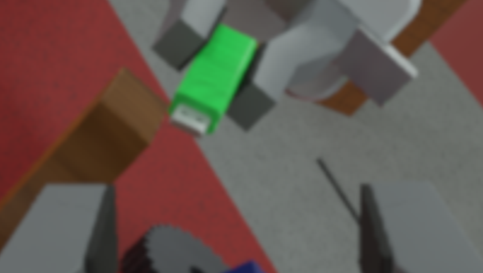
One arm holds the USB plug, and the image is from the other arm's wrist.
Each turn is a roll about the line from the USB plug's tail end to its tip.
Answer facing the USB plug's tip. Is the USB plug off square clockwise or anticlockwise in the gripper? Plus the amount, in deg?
anticlockwise, 18°

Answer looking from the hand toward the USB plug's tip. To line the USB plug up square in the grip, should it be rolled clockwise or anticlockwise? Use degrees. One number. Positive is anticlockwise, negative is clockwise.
+18

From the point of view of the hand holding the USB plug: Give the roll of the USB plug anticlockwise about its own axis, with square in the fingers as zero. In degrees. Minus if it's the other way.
-18

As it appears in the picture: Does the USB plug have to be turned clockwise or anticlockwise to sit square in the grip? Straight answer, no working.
clockwise
